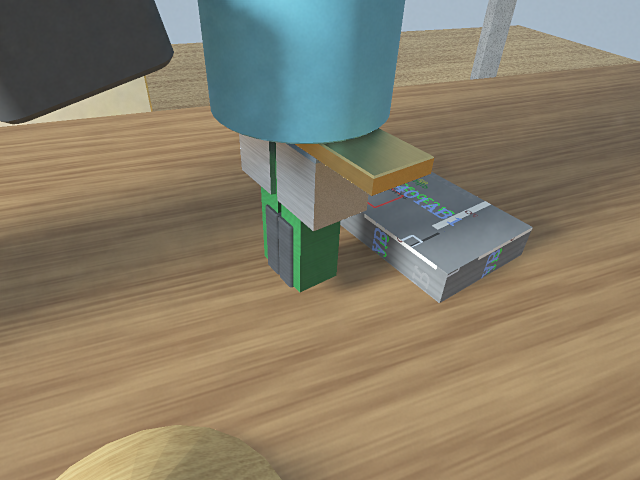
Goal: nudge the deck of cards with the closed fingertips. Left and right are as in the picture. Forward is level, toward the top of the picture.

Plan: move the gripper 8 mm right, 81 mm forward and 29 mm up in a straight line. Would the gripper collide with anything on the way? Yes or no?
No
